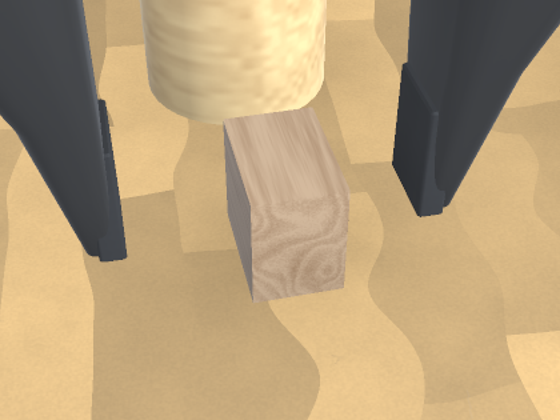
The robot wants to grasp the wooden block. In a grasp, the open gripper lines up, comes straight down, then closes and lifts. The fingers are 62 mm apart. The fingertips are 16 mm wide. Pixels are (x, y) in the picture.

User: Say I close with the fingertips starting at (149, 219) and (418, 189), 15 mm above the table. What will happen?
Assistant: It's held firmly, and lifts cleanly.
